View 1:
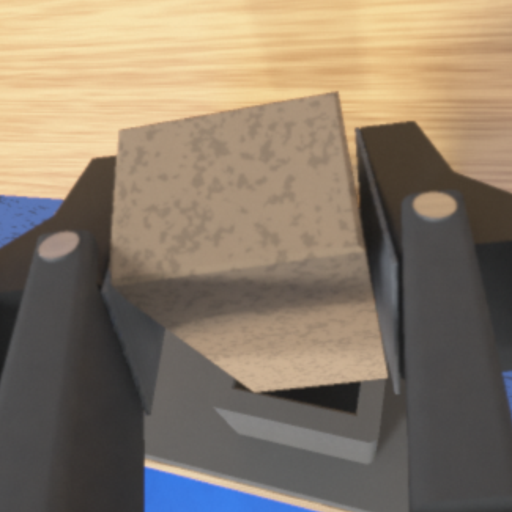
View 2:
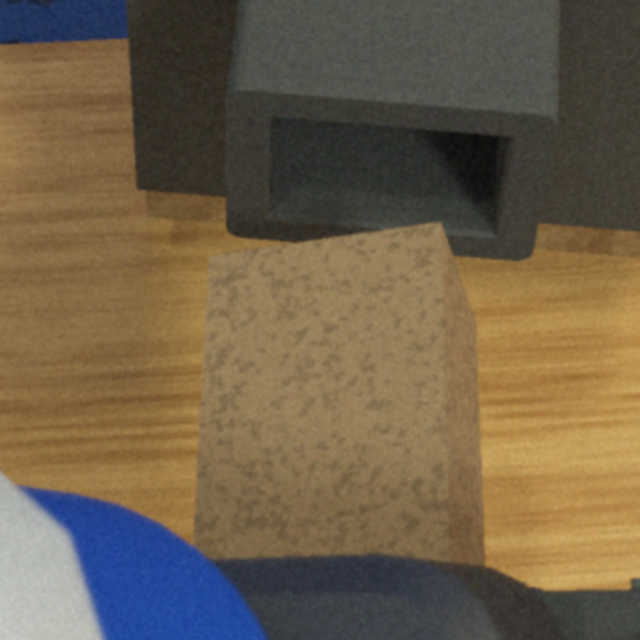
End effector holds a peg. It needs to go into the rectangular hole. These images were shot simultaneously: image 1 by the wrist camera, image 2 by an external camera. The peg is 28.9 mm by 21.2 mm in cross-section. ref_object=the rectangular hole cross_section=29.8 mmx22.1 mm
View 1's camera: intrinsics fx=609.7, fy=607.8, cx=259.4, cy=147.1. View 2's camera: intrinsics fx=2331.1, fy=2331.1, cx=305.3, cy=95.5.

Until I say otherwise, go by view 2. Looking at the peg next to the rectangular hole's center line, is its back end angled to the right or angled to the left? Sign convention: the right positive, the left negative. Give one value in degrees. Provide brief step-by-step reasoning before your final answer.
Tip at (344, 286)
30 mm back along its center line: (343, 495)
If it were straight, that would be at (326, 504)
The difference has a component of 16.1 px to the right
At about 8.62 px/mm, that's 16.1 / 8.62 = 1.9 mm
Its back end leans asin(1.9 / 30) = 4° that way, so its tip points to the left
Answer: 4

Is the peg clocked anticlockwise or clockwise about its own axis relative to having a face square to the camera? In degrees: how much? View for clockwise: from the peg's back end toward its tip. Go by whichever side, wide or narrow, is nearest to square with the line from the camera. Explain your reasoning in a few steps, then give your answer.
Across its tip, its midline runs from (237, 301) to (454, 270)
Square to the camera, that would run from (233, 285) to (456, 287)
So it's rolled about 14° anticlockwise
Answer: Anticlockwise, 14°

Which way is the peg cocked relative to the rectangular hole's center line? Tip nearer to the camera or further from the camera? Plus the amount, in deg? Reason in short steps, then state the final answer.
If it were straight, the peg would be seen about 58° from end-on
It's seen about 53° from end-on
Its back end leans 58 - 53 = 5° nearer to the camera, so its tip points further from the camera
Answer: Further, 5°

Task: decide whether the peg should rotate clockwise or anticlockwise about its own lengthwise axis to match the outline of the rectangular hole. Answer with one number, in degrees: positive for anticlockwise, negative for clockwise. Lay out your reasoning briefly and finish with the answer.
Across its tip, its midline runs from (237, 301) to (454, 270)
Matched to the rectangular hole, that would run from (233, 282) to (456, 289)
So it's rolled about 16° anticlockwise
Answer: -16

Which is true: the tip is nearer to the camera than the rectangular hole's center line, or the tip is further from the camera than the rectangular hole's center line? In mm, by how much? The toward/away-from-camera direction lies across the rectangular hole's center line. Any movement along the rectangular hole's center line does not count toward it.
Further, 0.2 mm

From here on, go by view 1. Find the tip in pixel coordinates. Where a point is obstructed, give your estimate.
(314, 336)

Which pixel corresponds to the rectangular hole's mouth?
(302, 353)

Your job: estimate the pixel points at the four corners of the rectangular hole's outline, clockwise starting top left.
(255, 300), (369, 321), (356, 413), (234, 386)

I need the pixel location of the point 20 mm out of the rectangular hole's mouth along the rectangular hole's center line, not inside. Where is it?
(296, 328)

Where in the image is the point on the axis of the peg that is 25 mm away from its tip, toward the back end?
(297, 305)

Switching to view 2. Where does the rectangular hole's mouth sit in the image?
(385, 179)

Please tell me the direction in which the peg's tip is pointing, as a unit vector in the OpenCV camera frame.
[0.02, -0.75, 0.66]

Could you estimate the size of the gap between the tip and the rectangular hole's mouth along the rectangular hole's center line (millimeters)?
16.4 mm

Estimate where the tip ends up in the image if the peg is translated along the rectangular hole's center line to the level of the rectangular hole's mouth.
(354, 177)

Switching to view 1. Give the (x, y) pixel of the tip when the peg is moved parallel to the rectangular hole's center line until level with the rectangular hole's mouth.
(318, 356)
